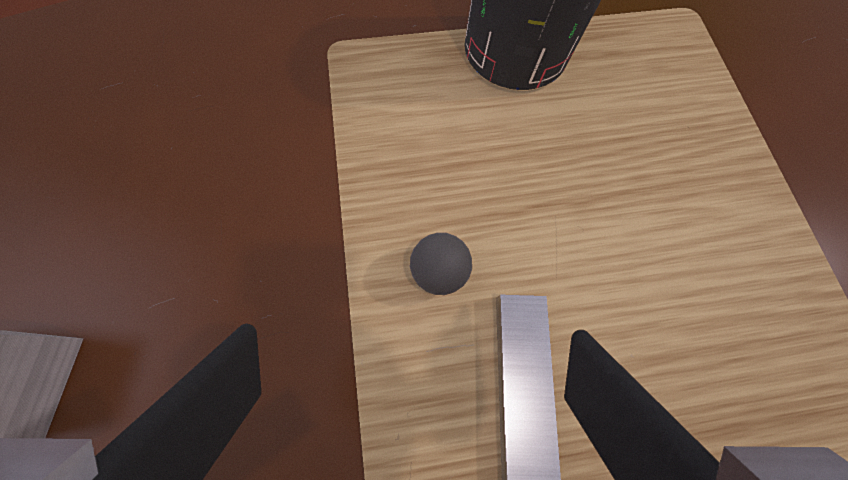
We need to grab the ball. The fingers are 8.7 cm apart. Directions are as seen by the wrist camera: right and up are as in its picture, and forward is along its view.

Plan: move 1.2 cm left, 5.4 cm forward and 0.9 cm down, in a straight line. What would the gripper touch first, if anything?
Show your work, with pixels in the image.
Path of the gripper's tip: (414, 364) to (390, 339)
Height above the table: 9.1 cm to 3.7 cm
Nothing is in the way.
Answer: Nothing

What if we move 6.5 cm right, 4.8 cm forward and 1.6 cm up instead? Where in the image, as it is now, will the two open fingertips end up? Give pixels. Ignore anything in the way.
(469, 283) and (674, 287)

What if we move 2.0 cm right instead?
(332, 362) and (638, 366)
